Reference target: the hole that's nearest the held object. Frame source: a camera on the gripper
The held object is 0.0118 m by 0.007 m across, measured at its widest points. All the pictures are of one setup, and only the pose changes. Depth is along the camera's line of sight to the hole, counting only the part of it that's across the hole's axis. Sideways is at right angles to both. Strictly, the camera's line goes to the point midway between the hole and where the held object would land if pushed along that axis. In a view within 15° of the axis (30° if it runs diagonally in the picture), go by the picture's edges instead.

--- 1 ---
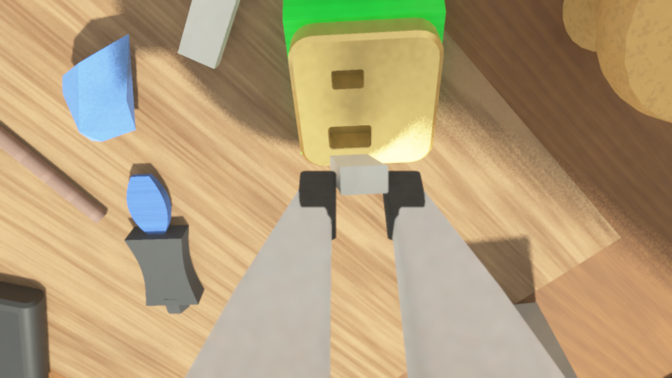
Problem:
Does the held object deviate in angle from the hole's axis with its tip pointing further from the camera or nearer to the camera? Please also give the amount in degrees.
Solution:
33 degrees further
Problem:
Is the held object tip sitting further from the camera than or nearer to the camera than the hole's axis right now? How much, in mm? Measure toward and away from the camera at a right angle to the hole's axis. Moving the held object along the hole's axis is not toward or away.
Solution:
3 mm further

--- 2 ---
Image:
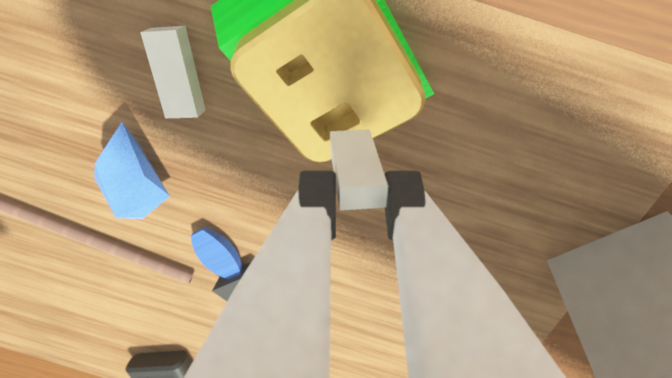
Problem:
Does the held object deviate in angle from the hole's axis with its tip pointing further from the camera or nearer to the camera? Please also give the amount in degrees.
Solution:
6 degrees further
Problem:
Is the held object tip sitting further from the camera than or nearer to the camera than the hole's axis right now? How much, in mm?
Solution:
2 mm further

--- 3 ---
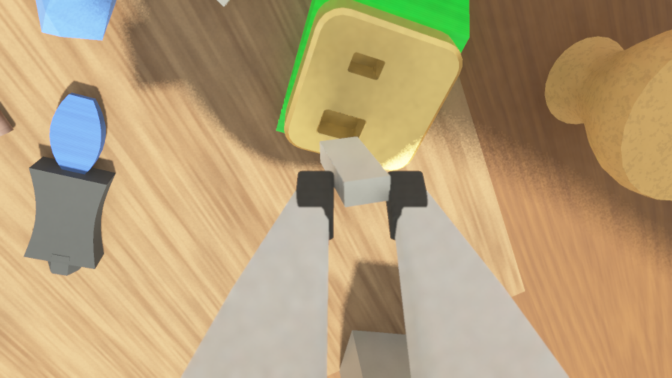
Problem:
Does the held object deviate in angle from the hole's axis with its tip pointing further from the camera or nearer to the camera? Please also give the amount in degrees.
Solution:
11 degrees further
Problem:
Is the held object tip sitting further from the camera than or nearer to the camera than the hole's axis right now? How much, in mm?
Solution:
3 mm further

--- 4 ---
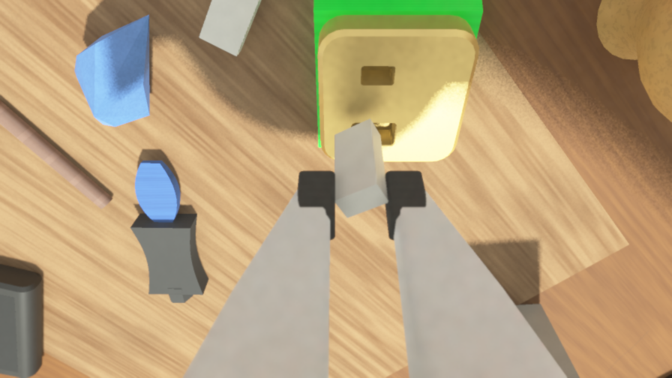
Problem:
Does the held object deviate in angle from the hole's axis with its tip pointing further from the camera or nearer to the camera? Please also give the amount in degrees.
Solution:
2 degrees further
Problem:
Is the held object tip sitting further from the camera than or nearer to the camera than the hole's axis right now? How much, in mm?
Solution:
5 mm nearer

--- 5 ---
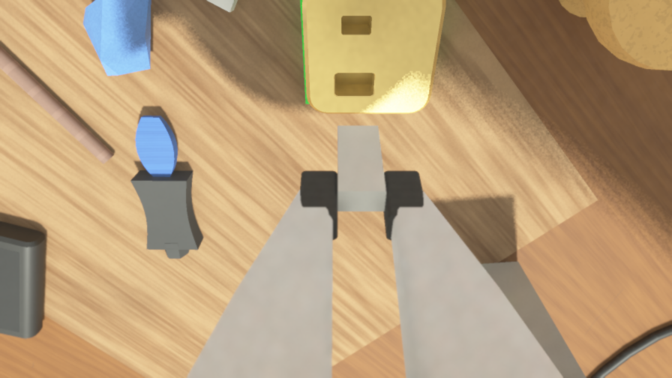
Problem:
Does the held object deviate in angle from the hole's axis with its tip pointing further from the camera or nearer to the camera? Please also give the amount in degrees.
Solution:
0 degrees
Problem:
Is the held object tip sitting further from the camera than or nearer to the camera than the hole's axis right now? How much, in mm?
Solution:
0 mm

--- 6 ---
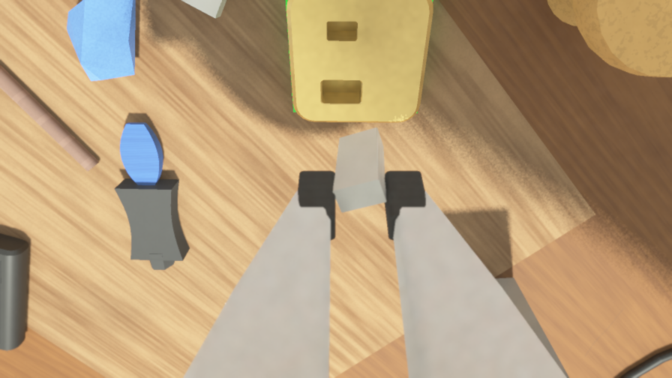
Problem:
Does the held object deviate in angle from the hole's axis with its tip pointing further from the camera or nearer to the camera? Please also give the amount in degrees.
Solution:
6 degrees further
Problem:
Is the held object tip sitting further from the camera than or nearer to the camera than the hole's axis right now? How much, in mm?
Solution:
4 mm further

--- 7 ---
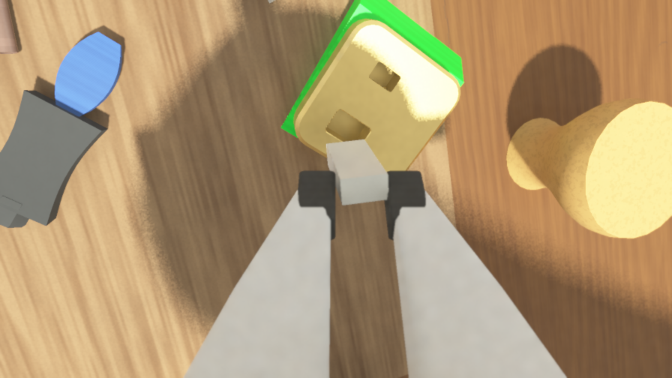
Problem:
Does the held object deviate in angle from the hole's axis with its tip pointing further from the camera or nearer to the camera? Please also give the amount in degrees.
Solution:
0 degrees
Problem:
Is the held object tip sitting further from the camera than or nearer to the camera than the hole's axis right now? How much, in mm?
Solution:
0 mm

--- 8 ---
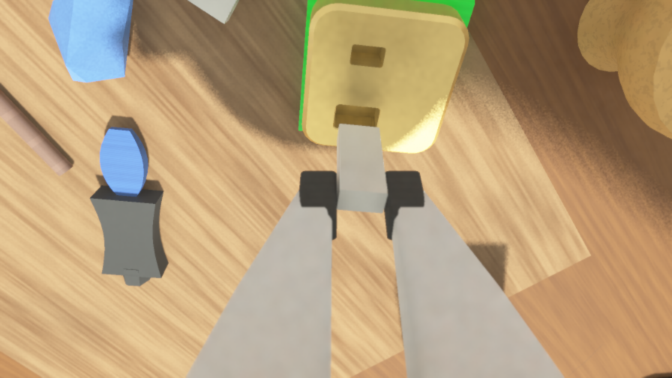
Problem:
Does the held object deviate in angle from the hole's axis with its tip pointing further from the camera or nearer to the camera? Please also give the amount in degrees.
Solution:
0 degrees
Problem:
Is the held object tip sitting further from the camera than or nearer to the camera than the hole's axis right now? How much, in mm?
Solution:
0 mm
